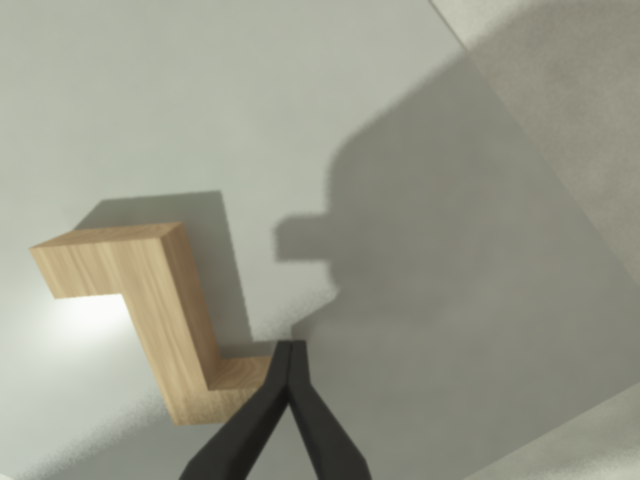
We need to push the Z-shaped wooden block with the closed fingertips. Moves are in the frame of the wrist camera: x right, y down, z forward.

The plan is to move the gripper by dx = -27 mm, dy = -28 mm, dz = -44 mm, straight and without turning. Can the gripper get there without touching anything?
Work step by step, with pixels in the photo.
Path of the gripper's tip: [292, 352] to [138, 301]
Height above the table: 5 mm to 35 mm
Nothing is in the way.
Answer: Yes
